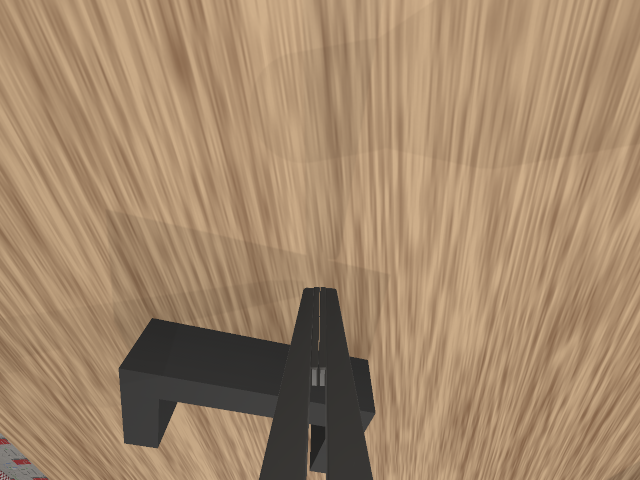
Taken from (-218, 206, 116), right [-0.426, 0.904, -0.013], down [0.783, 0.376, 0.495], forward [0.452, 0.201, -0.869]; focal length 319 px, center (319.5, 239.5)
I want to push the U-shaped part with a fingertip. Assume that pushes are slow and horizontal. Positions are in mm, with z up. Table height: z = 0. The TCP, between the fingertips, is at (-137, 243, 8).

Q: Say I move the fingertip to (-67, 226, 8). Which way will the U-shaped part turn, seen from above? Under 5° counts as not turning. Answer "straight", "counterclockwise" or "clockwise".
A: counterclockwise
